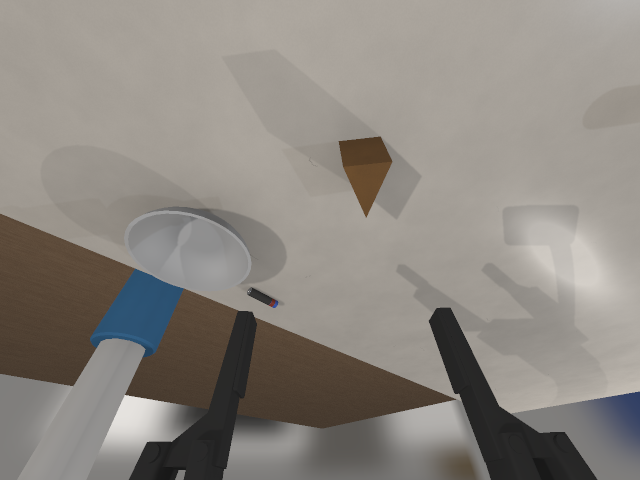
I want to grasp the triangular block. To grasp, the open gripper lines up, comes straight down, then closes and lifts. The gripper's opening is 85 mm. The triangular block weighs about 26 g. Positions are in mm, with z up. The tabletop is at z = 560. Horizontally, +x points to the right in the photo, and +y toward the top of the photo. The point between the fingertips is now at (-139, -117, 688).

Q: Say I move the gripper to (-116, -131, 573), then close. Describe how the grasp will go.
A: It's held firmly, and lifts cleanly.

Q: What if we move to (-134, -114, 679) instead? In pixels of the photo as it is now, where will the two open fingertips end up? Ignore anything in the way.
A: (265, 298) and (436, 295)

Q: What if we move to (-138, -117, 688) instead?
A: (255, 317) and (432, 314)
